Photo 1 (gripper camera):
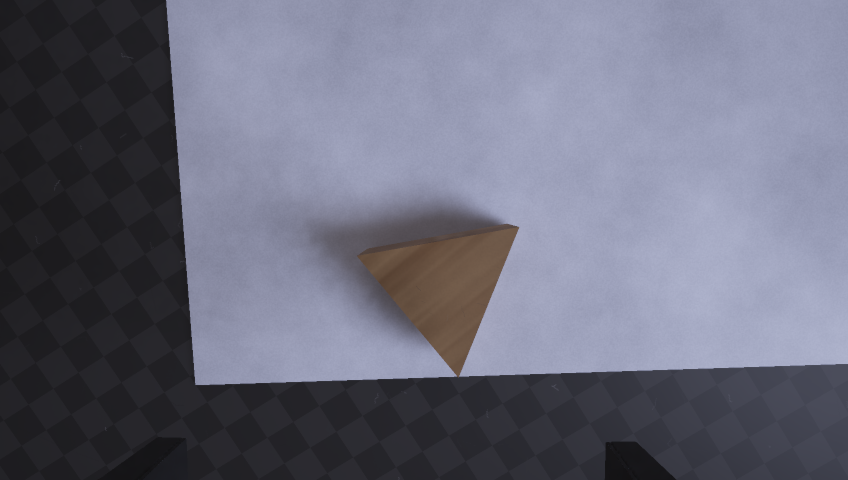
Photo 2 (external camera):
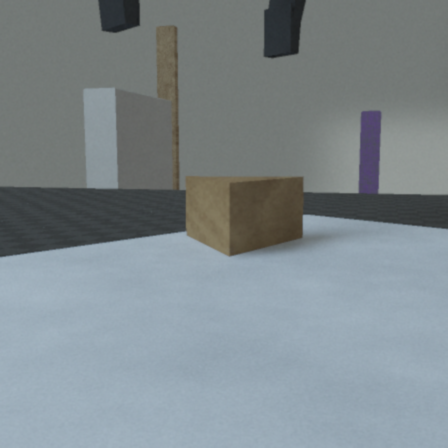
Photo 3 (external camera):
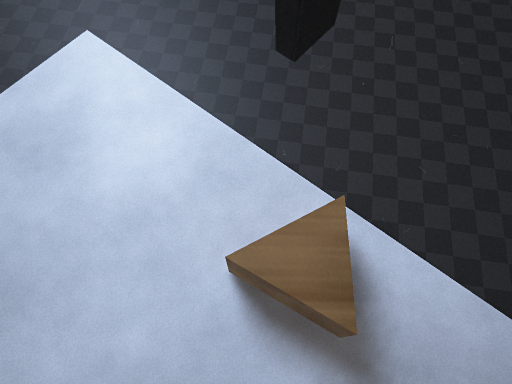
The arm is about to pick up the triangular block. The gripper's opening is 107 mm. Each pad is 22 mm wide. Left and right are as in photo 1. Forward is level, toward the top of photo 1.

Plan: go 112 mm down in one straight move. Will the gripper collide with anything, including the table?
Yes.
